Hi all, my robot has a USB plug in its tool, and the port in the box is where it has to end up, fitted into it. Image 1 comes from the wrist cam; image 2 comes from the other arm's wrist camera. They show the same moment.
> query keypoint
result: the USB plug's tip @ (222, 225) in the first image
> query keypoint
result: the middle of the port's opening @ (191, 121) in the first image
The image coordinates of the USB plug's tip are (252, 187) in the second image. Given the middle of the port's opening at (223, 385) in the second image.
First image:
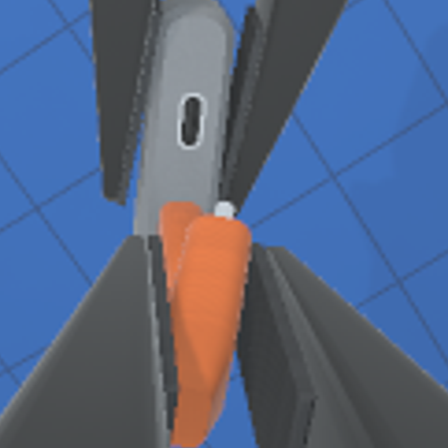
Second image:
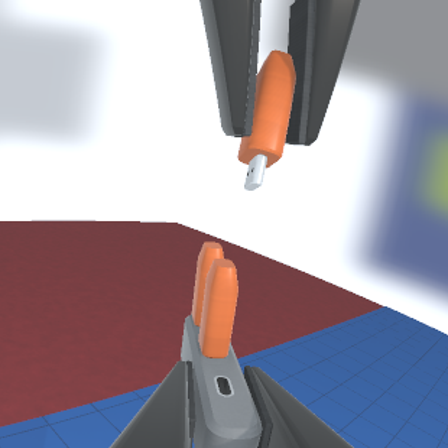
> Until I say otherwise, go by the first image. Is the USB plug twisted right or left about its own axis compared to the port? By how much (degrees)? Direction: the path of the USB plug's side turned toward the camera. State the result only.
0 deg
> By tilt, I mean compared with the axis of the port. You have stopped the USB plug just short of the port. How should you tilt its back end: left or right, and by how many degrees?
Right, 16°
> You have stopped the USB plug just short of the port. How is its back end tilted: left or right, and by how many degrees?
Left, 16°
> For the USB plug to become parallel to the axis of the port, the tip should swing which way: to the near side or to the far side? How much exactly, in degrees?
13 deg to the far side
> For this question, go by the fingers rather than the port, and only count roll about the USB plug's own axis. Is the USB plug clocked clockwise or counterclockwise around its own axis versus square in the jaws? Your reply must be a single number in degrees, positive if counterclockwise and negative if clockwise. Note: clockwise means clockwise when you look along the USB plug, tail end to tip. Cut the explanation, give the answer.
+2
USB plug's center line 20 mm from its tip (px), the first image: (202, 328)
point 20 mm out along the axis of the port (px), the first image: (200, 154)
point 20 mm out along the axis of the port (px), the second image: (235, 316)
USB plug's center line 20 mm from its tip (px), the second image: (268, 109)
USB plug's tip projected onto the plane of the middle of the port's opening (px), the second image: (222, 385)
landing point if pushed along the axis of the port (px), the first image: (193, 121)
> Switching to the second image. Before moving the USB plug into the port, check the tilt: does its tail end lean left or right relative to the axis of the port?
right
